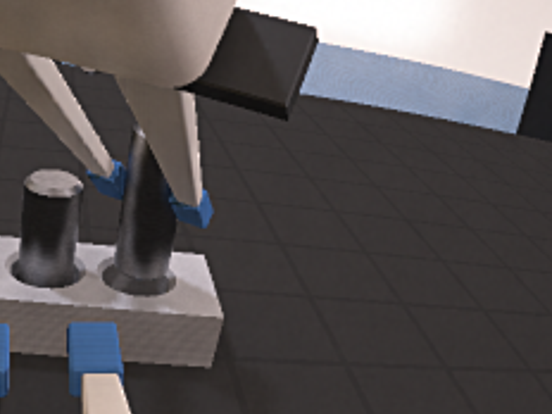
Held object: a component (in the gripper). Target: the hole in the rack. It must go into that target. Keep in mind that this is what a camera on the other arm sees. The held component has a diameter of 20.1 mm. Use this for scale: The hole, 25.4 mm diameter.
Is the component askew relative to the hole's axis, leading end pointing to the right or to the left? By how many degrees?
Right, 0.2 deg
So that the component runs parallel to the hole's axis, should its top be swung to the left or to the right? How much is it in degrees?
Right, 0.2 deg
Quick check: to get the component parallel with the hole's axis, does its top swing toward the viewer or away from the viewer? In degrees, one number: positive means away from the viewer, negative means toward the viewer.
0.1
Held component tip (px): (140,269)
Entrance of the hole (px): (136,274)
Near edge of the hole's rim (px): (133,292)
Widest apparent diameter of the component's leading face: 44 px
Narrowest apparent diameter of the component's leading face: 22 px
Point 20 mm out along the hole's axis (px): (145,226)
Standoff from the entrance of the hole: 3 mm
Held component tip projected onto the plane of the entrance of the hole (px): (139,275)
